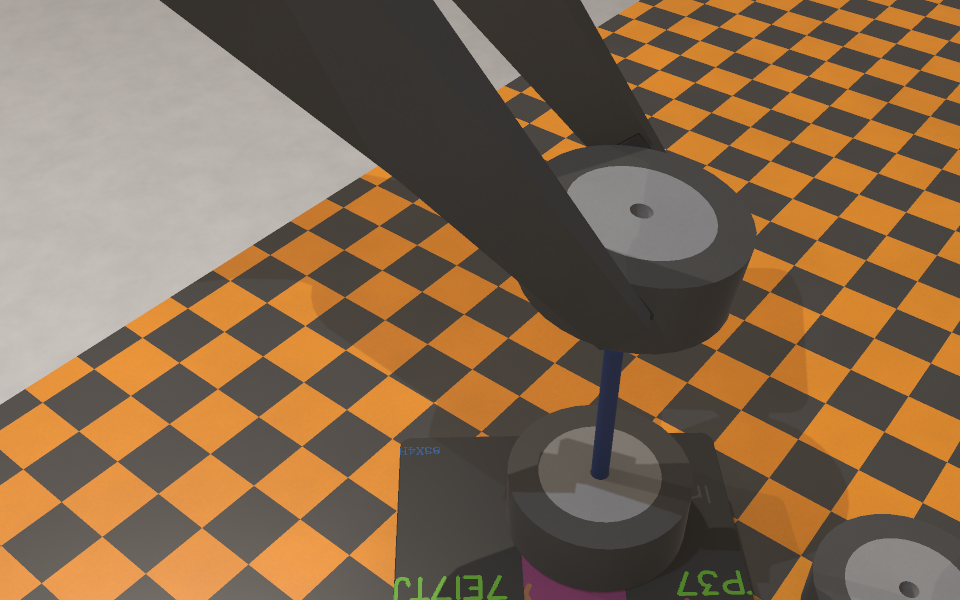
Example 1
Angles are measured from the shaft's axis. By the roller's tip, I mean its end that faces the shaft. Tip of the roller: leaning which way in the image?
Left
